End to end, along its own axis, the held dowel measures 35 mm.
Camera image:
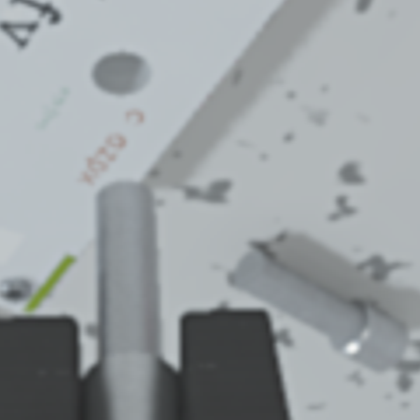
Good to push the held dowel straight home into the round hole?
Yes. It's lined up and straight, so push it straight in.
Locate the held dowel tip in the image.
[124, 200]
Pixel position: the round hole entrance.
[121, 73]
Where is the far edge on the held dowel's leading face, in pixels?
[125, 220]
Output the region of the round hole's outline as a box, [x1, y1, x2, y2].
[91, 51, 151, 95]
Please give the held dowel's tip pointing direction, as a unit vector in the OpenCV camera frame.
[-0.03, -0.82, 0.58]
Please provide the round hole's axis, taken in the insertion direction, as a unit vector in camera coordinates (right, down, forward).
[-0.03, -0.82, 0.58]
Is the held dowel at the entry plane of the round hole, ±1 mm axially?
No
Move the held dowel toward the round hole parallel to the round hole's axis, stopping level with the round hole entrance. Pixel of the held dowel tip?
[120, 73]
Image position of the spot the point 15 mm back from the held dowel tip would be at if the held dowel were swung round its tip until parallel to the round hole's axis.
[128, 306]
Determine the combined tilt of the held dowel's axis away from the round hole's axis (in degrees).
0
